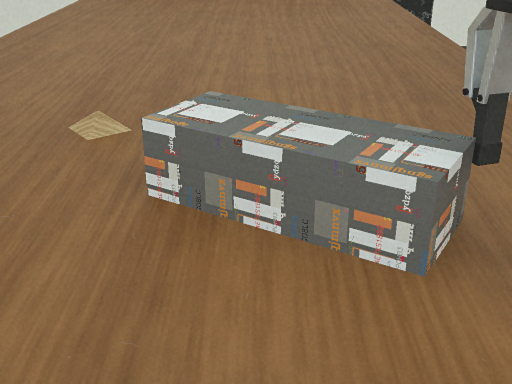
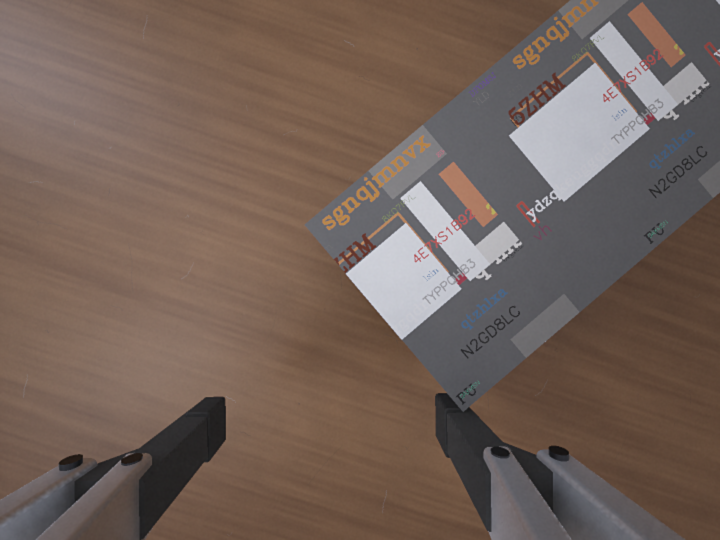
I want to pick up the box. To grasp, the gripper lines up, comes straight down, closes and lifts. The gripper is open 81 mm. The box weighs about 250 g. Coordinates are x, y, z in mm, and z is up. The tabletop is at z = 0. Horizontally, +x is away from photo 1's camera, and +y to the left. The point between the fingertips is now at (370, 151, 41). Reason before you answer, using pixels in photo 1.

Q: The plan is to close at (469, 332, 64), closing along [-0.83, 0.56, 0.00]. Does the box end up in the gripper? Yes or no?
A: Open fingertips: (193, 118) and (261, 91)
Their height above the table: 64 mm
Way in: clear.
Between the pads: nothing. They close 5 mm short of it.
Answer: No
